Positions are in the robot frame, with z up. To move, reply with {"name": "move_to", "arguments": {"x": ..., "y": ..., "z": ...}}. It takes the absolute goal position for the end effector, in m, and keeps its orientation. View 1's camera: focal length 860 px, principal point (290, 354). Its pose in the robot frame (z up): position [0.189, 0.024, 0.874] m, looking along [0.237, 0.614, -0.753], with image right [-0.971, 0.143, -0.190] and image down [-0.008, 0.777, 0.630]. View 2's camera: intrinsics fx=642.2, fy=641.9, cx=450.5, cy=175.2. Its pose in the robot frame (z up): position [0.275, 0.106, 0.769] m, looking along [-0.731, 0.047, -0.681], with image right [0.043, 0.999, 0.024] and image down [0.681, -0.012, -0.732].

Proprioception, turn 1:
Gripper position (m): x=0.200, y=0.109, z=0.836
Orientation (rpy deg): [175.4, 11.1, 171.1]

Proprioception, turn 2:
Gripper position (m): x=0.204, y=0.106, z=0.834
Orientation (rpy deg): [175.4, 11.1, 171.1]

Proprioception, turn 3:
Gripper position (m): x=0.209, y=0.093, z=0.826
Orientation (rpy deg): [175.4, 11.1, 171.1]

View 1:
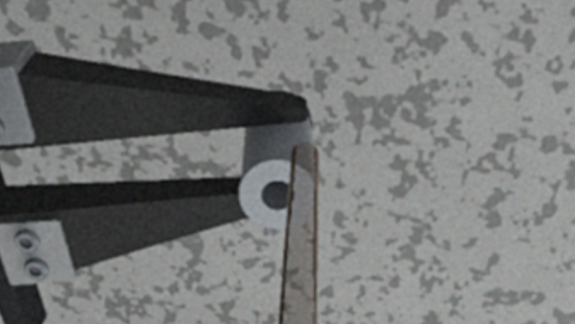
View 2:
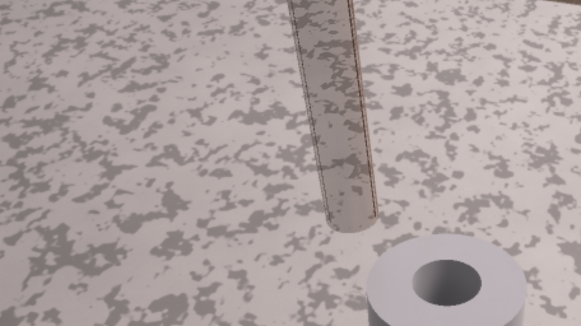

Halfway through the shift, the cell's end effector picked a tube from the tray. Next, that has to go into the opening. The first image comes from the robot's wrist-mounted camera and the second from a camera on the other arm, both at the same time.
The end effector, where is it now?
x=0.209, y=0.093, z=0.826
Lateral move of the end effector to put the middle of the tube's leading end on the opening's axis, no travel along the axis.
{"name": "move_to", "arguments": {"x": 0.216, "y": 0.103, "z": 0.827}}
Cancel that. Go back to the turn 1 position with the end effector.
{"name": "move_to", "arguments": {"x": 0.200, "y": 0.109, "z": 0.836}}
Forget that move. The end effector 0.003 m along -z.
{"name": "move_to", "arguments": {"x": 0.209, "y": 0.093, "z": 0.823}}
